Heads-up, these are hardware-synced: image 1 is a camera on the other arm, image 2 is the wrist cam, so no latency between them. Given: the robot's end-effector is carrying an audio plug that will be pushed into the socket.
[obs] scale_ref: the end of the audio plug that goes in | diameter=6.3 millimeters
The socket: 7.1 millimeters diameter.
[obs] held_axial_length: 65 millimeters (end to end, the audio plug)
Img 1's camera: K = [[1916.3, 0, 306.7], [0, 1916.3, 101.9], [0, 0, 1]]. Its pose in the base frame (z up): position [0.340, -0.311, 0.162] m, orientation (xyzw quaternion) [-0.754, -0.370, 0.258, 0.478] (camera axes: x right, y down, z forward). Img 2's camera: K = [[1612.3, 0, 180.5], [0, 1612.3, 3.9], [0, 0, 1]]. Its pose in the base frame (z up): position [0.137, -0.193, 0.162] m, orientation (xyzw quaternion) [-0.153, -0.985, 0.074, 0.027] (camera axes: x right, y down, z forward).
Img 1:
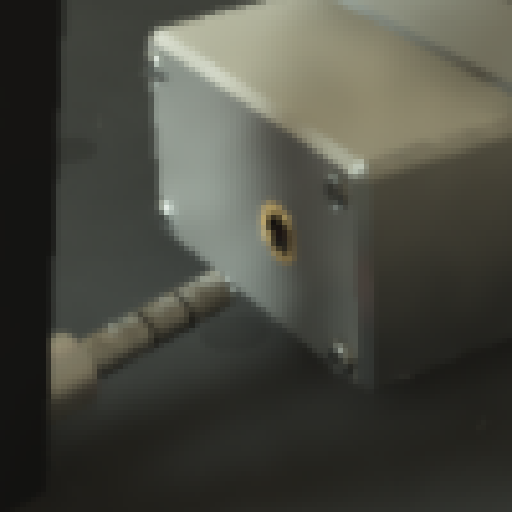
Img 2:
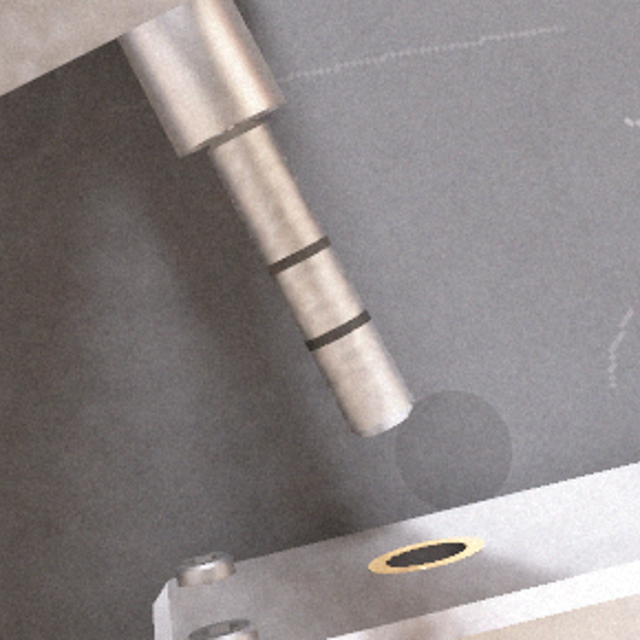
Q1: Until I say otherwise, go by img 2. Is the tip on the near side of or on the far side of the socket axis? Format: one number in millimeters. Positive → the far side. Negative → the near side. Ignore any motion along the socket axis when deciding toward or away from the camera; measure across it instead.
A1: 6.5
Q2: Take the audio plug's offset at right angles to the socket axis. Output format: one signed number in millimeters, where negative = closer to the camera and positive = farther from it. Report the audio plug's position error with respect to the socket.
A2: 6.5
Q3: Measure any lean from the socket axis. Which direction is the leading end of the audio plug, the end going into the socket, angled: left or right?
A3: right
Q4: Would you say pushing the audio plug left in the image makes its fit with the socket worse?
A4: Yes
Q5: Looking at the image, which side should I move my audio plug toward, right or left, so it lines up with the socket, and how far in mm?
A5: Right, 0.6 mm
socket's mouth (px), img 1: (278, 233)
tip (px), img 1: (222, 288)
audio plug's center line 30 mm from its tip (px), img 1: (73, 369)
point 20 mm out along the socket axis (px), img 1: (165, 269)
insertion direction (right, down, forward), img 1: [0.85, -0.24, 0.47]
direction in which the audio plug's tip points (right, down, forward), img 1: [0.69, -0.33, 0.64]
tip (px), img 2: (387, 425)
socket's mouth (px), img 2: (426, 555)
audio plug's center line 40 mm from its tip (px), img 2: (182, 34)
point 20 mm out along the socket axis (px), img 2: (369, 321)
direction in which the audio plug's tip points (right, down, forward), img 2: [0.46, 0.88, -0.14]
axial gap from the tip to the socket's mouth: 10.3 mm
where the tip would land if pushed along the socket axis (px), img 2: (415, 541)
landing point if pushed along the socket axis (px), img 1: (279, 269)
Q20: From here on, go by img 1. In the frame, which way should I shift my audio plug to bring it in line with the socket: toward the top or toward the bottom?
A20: top
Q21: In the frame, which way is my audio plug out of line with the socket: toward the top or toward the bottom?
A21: bottom
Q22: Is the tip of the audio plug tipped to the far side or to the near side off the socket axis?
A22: far side
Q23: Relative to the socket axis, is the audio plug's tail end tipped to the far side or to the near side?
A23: near side
